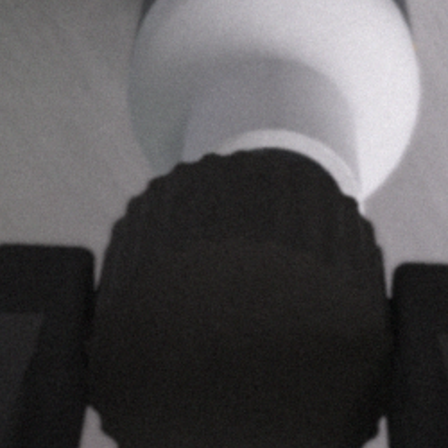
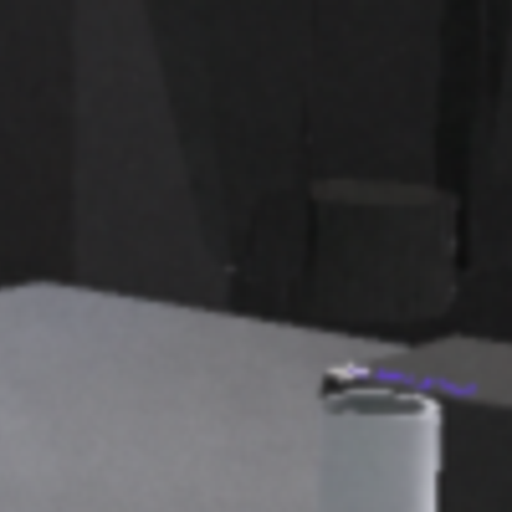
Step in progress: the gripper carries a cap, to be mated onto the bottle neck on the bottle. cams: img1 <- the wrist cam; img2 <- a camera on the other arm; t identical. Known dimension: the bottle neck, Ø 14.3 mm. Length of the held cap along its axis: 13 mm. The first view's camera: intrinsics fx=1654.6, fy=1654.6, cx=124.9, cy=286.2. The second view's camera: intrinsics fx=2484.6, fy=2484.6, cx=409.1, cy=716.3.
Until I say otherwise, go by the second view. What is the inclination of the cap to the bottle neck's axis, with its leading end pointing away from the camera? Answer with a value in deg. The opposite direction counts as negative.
0

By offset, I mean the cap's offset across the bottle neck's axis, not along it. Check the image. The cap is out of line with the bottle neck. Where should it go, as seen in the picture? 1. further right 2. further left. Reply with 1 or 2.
1

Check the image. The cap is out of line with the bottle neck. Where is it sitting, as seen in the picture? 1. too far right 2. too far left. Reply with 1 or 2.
2

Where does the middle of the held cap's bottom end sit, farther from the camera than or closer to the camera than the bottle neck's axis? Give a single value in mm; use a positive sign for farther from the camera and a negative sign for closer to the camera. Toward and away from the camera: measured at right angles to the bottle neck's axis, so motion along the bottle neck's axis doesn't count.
-0.1

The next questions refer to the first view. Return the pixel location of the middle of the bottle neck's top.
[269, 217]

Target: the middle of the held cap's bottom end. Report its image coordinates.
[242, 279]

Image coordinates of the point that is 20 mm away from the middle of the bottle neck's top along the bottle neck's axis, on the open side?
[267, 351]

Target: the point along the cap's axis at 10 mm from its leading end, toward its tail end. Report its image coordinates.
[239, 352]

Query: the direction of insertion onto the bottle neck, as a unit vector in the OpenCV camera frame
[0.08, -0.48, 0.87]

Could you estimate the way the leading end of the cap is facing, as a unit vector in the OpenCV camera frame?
[0.08, -0.48, 0.87]

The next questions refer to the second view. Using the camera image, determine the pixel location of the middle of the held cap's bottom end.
[366, 305]

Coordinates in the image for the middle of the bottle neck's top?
[379, 404]

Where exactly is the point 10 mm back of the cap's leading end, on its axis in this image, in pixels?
[369, 218]

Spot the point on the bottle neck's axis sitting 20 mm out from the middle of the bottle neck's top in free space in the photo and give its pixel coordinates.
[386, 234]

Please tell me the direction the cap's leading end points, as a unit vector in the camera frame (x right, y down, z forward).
[-0.05, 0.94, 0.34]

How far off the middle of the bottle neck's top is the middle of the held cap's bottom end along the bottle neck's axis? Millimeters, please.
11.7 mm

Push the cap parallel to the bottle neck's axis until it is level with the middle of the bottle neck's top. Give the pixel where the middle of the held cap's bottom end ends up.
[362, 403]

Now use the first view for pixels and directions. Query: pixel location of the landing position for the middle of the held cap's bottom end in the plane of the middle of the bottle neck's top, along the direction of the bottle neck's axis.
[245, 206]
